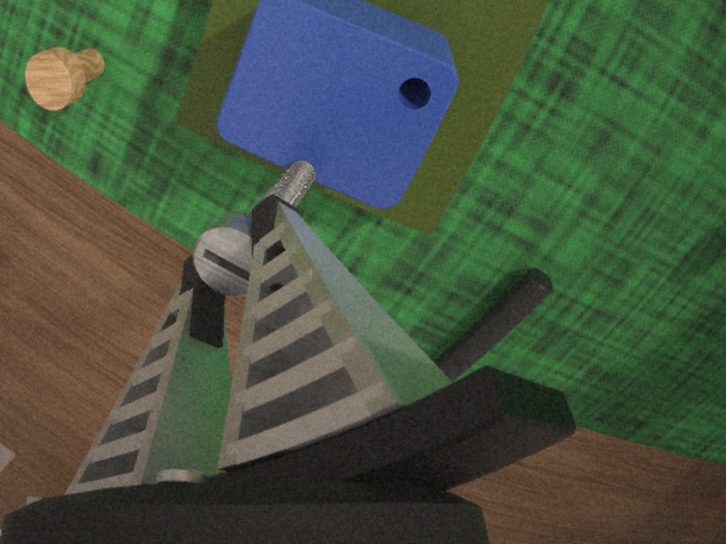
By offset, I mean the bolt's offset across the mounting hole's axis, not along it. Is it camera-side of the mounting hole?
No.

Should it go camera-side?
Yes.

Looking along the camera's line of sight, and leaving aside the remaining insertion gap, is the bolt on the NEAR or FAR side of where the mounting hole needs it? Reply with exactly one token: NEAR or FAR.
FAR

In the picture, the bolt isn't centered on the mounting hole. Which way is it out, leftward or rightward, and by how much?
Leftward, 23 mm

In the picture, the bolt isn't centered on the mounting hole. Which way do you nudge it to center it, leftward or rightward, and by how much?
Rightward, 23 mm

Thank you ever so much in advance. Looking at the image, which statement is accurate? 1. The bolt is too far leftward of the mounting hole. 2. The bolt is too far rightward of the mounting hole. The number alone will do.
1

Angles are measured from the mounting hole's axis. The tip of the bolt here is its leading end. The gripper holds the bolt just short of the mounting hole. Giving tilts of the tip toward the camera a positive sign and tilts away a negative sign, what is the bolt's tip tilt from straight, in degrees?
-6.0°

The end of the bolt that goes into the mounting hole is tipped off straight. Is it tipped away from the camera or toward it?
away

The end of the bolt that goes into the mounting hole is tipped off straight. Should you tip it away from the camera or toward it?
toward

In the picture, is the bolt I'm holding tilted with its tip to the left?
No

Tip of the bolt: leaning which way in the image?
Right

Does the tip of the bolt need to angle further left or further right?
Further left
